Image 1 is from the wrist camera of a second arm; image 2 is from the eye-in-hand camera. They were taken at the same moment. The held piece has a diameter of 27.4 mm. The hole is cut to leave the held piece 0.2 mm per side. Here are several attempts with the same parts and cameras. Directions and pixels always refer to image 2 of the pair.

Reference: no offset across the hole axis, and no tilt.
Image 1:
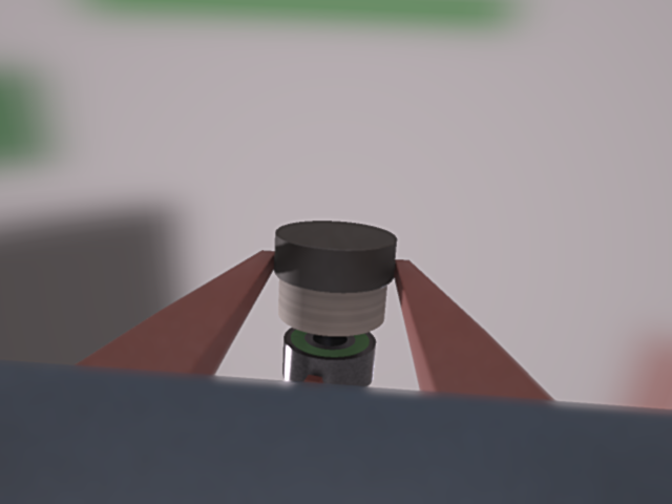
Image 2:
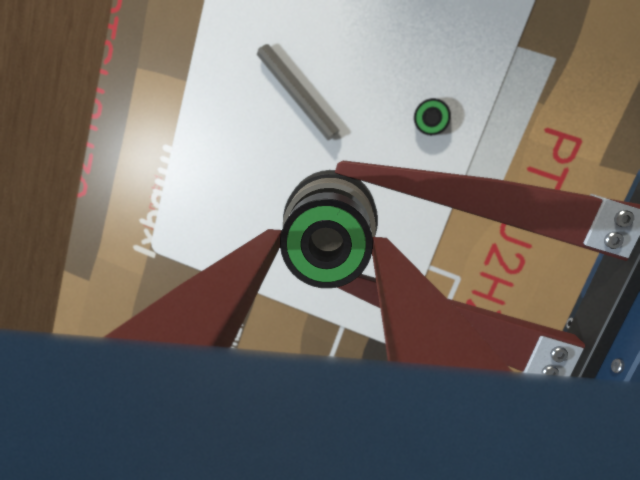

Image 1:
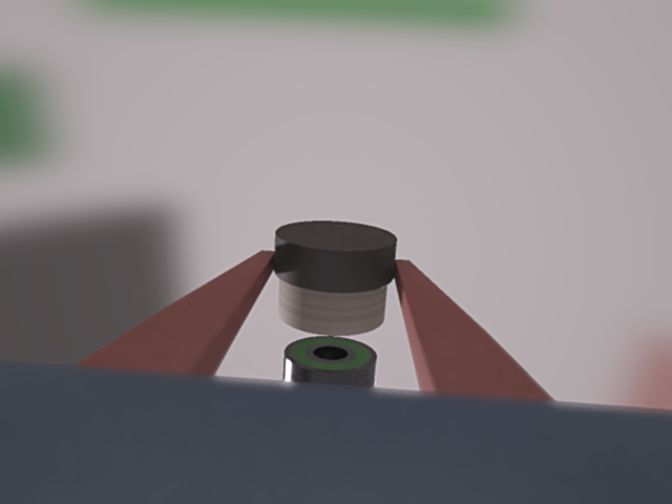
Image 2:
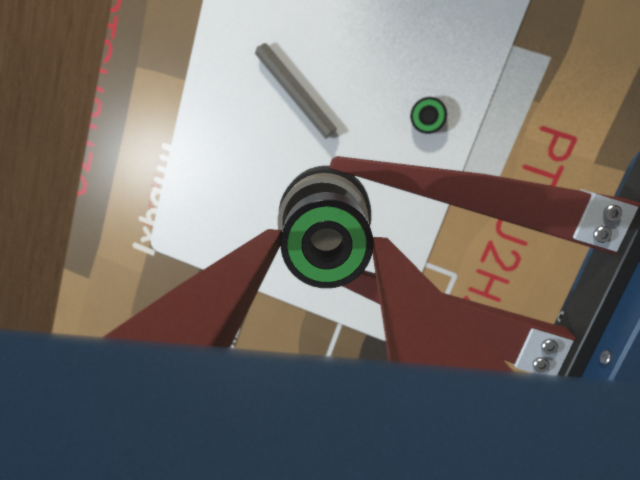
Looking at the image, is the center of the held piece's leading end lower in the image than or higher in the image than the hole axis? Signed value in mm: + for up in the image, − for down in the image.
-1
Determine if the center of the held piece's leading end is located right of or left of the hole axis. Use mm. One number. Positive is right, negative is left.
2
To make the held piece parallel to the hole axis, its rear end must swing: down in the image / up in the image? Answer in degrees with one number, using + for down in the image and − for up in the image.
-1
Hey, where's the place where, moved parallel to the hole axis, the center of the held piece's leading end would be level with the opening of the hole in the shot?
(327, 226)
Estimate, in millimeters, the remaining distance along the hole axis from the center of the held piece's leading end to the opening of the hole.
12 mm

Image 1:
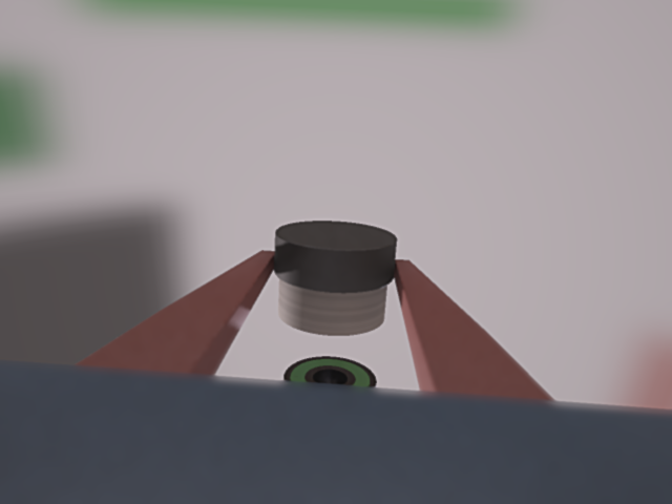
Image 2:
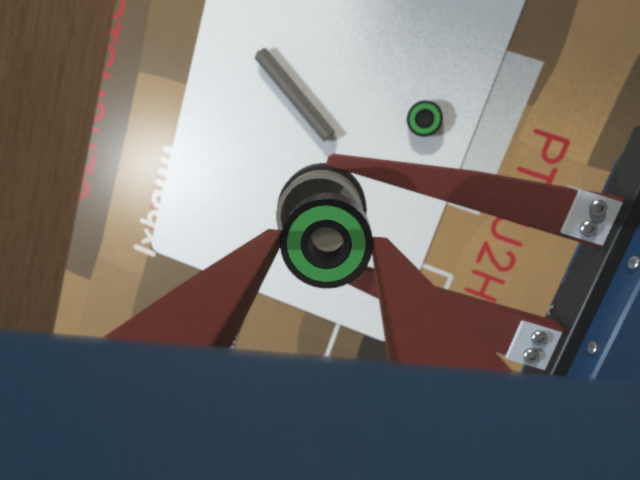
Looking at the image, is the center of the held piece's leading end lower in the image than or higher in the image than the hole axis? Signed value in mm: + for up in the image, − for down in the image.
-2
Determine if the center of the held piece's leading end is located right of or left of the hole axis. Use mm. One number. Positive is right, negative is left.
4
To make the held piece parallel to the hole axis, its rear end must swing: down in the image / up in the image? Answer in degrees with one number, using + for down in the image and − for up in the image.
0
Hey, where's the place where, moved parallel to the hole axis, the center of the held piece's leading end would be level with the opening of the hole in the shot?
(330, 223)
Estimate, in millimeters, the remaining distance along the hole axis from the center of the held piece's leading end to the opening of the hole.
19 mm

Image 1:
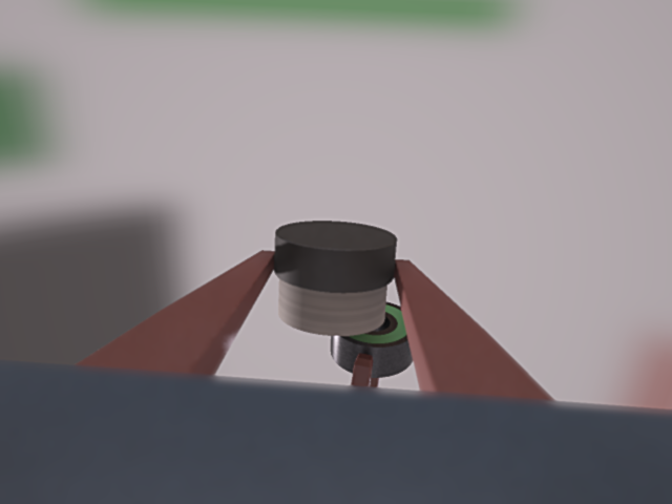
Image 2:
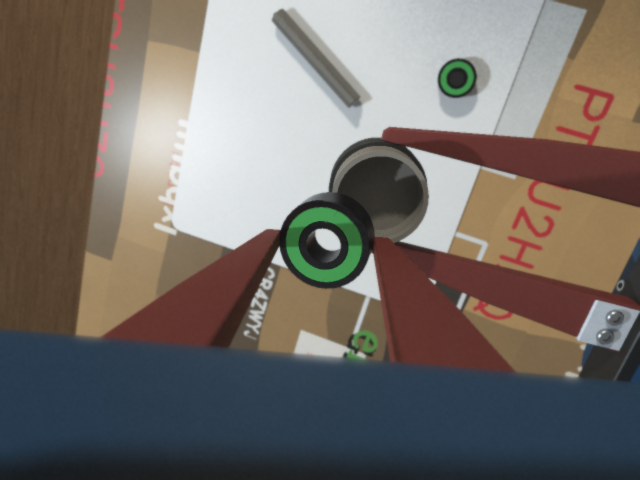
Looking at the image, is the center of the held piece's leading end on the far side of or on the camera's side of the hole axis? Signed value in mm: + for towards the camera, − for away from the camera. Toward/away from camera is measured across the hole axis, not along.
-9
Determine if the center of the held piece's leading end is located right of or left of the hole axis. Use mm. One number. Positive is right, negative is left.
-16
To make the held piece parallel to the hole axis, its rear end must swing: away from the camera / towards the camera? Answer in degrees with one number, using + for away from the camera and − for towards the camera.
2
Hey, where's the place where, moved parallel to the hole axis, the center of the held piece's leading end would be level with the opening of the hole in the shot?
(332, 228)
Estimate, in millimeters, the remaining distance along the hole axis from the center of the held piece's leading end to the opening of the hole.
7 mm
